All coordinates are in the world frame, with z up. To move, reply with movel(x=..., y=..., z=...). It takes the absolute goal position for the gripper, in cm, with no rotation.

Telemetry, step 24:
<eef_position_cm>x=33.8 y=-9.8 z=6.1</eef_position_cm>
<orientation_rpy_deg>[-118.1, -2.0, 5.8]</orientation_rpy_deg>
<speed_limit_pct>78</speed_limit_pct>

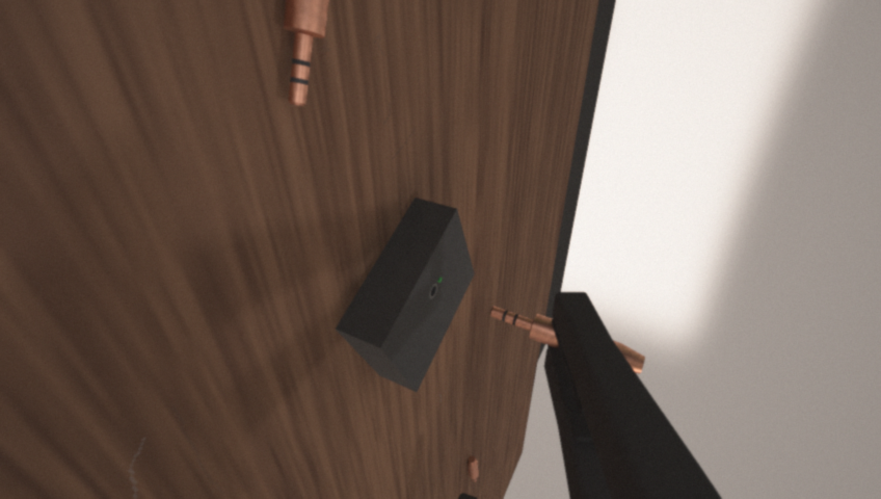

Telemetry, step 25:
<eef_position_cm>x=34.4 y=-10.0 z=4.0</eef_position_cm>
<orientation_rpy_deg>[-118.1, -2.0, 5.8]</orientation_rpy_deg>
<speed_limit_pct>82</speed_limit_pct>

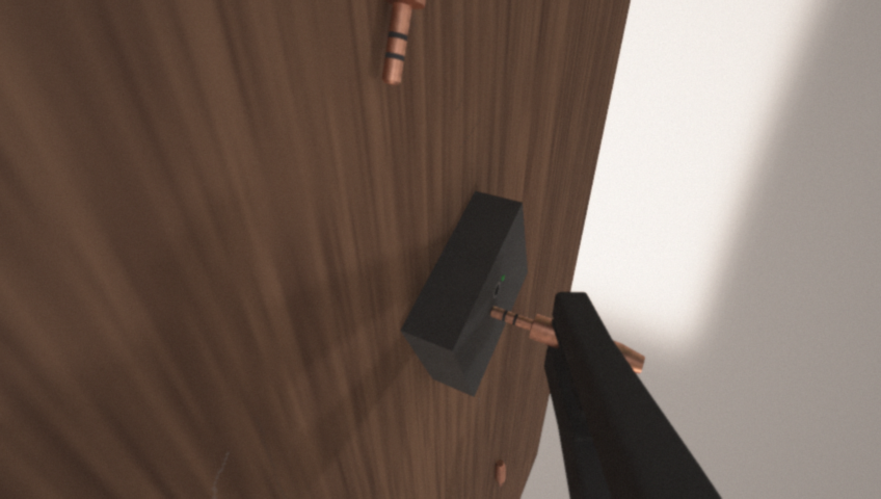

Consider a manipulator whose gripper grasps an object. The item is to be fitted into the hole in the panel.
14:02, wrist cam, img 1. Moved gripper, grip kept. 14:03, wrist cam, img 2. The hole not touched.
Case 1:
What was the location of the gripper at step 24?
x=33.8 y=-9.8 z=6.1
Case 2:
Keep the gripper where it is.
movel(x=34.4, y=-10.0, z=4.0)
